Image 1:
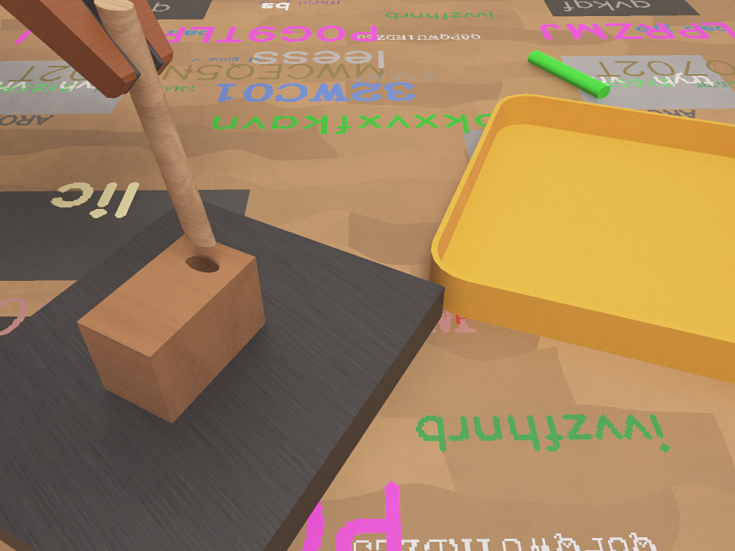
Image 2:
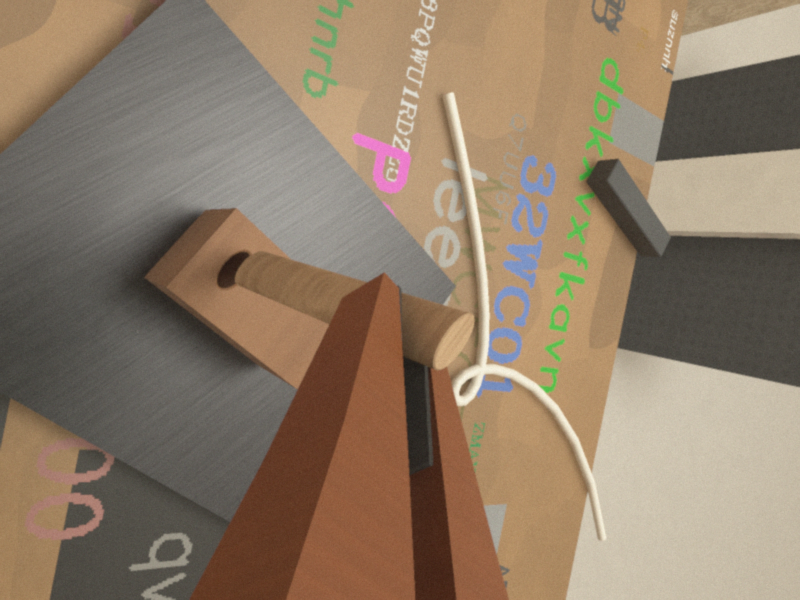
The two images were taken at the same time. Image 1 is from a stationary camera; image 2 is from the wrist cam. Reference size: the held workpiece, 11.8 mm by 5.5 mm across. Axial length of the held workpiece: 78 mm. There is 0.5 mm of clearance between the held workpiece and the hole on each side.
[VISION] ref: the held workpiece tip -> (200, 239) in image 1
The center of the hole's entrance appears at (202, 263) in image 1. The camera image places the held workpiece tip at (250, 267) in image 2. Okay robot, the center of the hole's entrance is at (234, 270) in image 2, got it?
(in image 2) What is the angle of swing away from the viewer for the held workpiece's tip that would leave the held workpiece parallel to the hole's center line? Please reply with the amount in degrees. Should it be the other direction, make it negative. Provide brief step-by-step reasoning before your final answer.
Tip at (250, 267)
50 mm back along its center line: (358, 306)
If it were straight, that would be at (336, 286)
The difference has a component of 26.6 px away from the viewer
At about 4.33 px/mm, that's 26.6 / 4.33 = 6.1 mm
Its rear end leans asin(6.1 / 50) = 7° that way, so its tip points toward the viewer
Answer: 7

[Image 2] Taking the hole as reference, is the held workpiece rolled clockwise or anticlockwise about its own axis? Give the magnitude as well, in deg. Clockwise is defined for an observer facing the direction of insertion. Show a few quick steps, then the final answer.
Across its tip, its midline runs from (236, 283) to (264, 252)
Matched to the hole, that would run from (236, 284) to (264, 251)
So it's rolled about 2° clockwise
Answer: 2° clockwise

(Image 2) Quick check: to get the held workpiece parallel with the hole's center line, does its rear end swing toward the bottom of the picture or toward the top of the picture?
up

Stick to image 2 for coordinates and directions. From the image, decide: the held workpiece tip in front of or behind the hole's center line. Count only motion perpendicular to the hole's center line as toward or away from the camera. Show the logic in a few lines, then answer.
Image 2: tip at (250, 267), hole at (234, 270)
Image 1: tip at (200, 239), hole at (202, 263)
Let g be the gap along the axis, d the offset away from image 2's camera, and s the offset downward in image 2
s ≈ -1.5 mm
In image 2 it looks 3.9 mm out along the axis: 0.31 g + 0.95 d + 0.01 s = 3.9
In image 1 it looks 7.4 mm out along the axis: 0.78 g - 0.59 d + 0.21 s = 7.4
Solving: g = 10.4 mm, d = 0.7 mm
Answer: behind

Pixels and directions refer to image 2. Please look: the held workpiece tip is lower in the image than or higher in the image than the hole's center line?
higher
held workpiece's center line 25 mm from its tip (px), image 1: (178, 179)
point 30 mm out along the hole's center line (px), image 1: (185, 187)
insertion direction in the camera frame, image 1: [0.01, 0.75, 0.66]
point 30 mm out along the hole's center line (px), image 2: (274, 279)
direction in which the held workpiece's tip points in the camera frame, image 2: [-0.63, -0.20, 0.75]
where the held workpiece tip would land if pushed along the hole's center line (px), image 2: (238, 265)
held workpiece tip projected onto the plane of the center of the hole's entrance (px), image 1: (206, 264)

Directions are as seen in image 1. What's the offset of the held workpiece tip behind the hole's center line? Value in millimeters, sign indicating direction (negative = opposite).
-1.2

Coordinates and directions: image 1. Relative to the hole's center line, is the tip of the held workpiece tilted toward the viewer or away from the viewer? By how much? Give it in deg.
6° away

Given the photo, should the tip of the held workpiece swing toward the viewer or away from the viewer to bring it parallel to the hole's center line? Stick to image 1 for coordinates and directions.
toward
